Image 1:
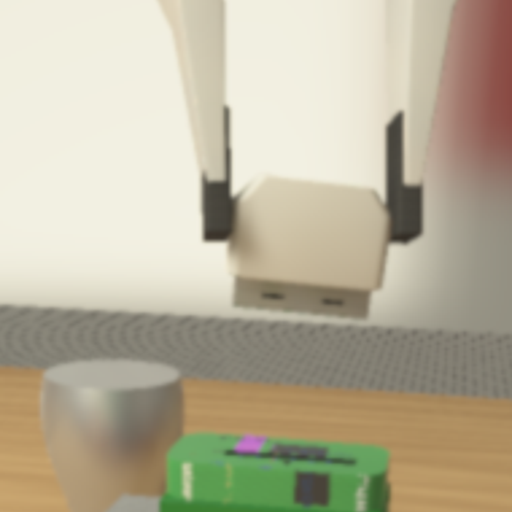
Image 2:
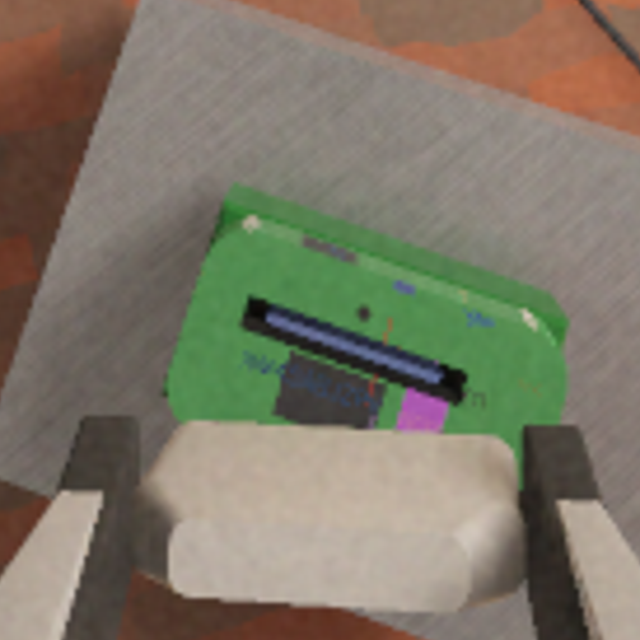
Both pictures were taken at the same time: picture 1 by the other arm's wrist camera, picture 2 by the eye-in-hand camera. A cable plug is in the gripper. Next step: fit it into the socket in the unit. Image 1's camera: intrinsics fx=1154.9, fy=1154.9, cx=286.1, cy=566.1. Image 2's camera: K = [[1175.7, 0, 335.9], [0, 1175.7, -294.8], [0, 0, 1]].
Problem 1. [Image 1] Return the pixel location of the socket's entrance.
[290, 457]
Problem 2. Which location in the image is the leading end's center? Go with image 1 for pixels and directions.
[299, 312]
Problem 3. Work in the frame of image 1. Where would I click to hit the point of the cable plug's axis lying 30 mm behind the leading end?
[316, 182]
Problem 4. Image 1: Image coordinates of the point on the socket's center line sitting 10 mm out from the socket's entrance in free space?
[291, 418]
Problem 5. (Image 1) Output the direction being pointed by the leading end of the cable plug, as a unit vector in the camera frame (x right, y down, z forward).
[-0.12, 0.92, 0.38]
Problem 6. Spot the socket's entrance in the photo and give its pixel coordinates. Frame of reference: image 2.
[353, 350]
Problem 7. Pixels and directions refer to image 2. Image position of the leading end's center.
[346, 447]
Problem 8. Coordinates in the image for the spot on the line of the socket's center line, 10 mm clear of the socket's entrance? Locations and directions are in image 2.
[353, 372]
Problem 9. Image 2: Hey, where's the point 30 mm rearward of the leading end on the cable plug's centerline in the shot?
[317, 563]
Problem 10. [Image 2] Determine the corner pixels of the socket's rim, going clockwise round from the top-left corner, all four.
[249, 294], [468, 372], [459, 407], [238, 327]
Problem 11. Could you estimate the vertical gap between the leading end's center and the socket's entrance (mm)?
36 mm
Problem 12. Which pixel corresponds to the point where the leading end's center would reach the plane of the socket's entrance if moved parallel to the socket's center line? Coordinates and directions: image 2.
[345, 350]
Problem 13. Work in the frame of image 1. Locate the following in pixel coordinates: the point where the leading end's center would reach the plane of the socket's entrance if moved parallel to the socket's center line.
[294, 457]
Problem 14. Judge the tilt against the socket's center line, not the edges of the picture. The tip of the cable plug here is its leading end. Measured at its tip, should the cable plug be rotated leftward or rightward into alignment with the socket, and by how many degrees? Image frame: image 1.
Rightward, 5°
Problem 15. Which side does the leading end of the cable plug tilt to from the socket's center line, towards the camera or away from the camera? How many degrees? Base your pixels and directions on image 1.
Away, 1 deg
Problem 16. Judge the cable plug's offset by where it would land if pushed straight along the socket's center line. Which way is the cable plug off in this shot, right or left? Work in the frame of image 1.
It's off to the right.
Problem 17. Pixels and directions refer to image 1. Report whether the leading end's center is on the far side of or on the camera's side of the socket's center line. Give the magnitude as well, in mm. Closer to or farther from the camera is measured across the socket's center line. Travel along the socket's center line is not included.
0 mm
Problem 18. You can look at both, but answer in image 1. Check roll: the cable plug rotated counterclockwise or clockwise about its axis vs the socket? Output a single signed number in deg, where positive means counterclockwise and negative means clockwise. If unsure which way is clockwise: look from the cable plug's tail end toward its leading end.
+17
